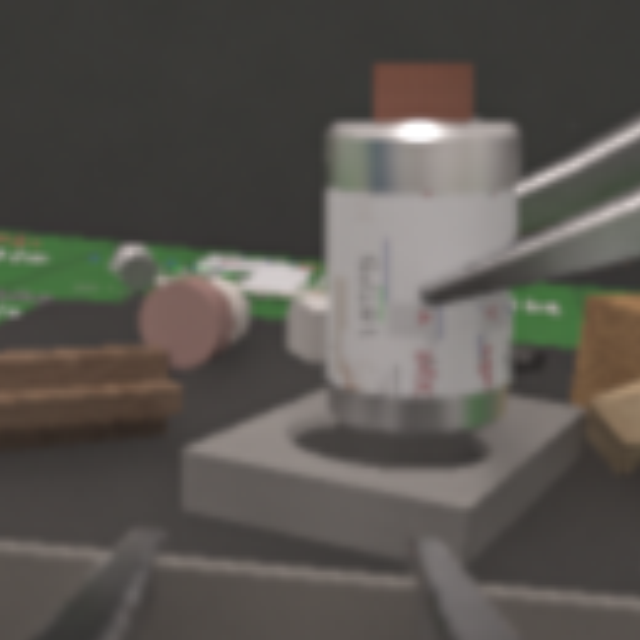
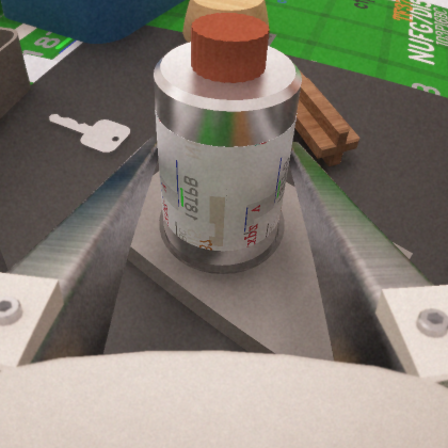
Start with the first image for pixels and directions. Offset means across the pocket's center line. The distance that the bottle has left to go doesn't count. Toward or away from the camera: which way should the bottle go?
Toward the camera
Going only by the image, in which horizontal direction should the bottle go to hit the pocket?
Leftward
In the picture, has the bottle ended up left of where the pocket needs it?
No
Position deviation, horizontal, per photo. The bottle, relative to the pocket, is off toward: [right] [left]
Right
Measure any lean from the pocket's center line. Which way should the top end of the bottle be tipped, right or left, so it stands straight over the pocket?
It should be tipped right.
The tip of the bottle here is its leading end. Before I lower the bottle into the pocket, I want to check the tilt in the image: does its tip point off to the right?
Yes
